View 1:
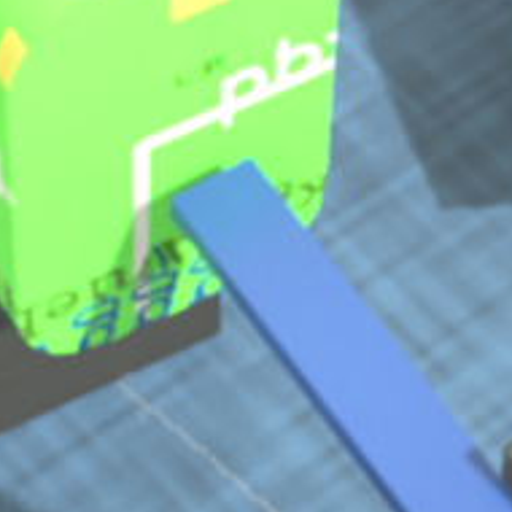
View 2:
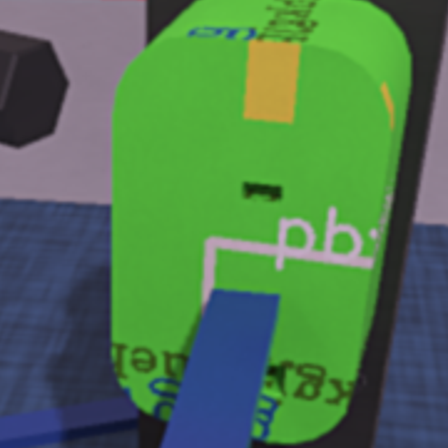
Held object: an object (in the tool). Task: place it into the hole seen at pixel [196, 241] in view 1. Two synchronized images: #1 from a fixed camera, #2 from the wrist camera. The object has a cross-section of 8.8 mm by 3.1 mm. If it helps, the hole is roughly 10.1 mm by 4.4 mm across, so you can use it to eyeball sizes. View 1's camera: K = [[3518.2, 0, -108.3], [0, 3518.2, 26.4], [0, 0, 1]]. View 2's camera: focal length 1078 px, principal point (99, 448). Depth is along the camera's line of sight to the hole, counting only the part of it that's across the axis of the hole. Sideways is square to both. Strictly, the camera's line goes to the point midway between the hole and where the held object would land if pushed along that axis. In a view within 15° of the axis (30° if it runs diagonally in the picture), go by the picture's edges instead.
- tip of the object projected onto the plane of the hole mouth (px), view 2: (250, 291)
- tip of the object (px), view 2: (245, 301)
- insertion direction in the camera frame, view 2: [0.32, -0.55, 0.77]
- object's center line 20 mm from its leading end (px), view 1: (334, 348)
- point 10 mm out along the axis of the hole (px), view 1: (249, 317)
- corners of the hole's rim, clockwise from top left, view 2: (211, 355), (284, 367), (281, 394), (209, 382)
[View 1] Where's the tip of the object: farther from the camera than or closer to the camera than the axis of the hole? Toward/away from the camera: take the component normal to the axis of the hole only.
closer
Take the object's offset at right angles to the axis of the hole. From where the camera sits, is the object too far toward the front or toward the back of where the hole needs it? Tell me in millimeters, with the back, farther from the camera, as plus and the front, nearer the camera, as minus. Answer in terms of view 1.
-12.1 mm
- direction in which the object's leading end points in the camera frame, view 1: [-0.52, -0.71, 0.48]
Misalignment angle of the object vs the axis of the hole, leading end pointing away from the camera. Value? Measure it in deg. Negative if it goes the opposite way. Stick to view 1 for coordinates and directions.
-7
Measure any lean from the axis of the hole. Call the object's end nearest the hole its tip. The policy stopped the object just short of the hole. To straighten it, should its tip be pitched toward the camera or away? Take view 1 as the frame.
Its tip should be pitched away from the camera.
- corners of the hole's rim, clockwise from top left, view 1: (150, 249), (242, 207), (241, 234), (150, 275)
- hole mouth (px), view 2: (246, 375)
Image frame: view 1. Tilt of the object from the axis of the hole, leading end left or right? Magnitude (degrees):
2° left
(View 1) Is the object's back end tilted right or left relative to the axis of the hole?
right
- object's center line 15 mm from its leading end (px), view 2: (226, 371)
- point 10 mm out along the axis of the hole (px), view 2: (229, 413)
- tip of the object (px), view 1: (210, 186)
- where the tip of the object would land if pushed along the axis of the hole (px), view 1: (194, 163)
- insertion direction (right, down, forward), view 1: [-0.45, -0.68, 0.58]
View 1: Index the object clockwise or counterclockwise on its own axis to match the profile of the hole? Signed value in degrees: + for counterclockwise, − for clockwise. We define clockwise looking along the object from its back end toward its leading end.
-1
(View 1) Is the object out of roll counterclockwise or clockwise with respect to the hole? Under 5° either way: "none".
none
